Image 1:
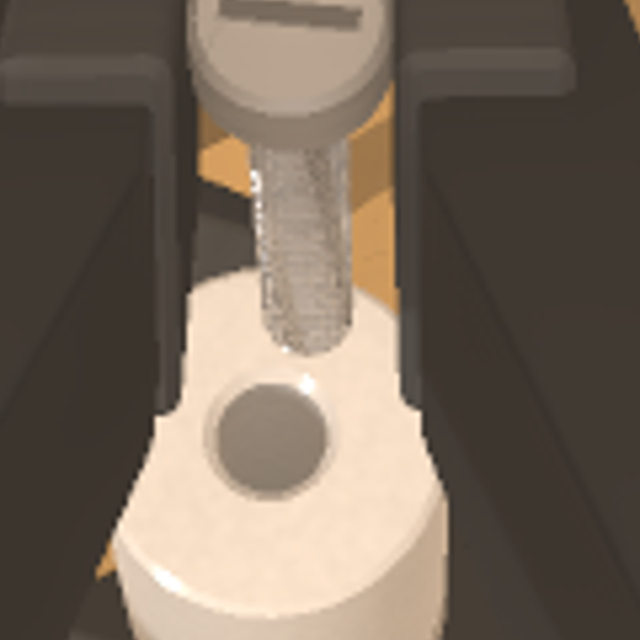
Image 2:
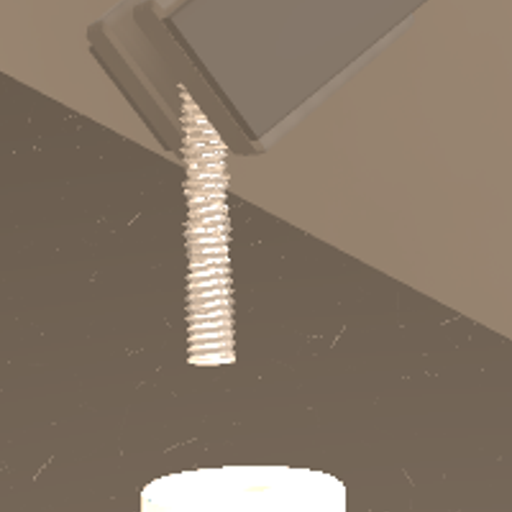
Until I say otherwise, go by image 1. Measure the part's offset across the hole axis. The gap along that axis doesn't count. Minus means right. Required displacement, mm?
2.1 mm
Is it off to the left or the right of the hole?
right
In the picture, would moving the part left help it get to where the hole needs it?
Yes
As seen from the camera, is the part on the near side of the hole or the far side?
far
